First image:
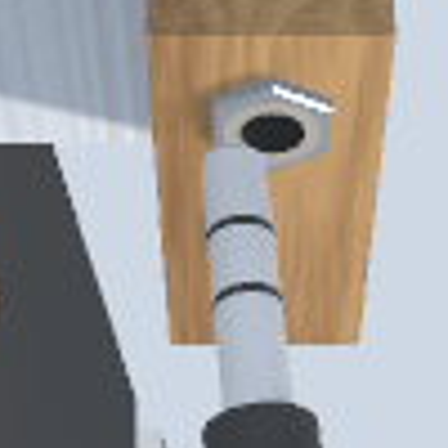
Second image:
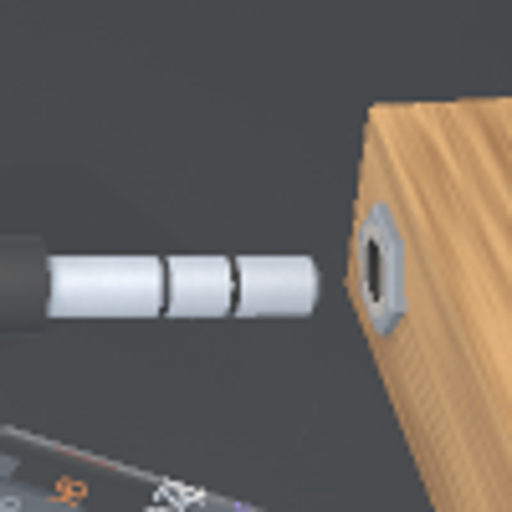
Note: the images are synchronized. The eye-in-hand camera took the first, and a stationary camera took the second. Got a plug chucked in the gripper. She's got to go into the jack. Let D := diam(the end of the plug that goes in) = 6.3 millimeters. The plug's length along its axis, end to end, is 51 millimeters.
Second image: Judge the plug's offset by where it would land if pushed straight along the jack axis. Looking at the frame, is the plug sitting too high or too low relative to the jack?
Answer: Too low

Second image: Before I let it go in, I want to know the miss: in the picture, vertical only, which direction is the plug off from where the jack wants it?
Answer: Down

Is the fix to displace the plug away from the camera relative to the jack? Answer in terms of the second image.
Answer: No

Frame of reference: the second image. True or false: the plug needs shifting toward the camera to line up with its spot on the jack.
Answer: True

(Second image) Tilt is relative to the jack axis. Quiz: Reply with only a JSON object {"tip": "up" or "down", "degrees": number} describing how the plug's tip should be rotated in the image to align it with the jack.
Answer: {"tip": "up", "degrees": 3.6}

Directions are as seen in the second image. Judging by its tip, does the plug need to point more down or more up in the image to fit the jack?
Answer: up

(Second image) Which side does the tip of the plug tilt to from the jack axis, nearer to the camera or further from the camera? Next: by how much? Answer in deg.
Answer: further, 3.2°

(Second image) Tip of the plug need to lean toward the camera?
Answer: Yes
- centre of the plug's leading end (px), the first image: (232, 157)
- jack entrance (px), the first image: (272, 133)
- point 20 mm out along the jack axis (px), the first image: (274, 301)
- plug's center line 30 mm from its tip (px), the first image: (260, 429)
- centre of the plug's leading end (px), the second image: (313, 285)
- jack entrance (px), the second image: (374, 270)
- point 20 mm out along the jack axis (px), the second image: (188, 283)
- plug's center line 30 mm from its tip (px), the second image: (38, 286)
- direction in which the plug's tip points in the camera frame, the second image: [0.96, 0.05, 0.28]
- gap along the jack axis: 5 mm
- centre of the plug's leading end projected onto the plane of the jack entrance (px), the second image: (362, 281)
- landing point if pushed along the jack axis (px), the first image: (232, 113)
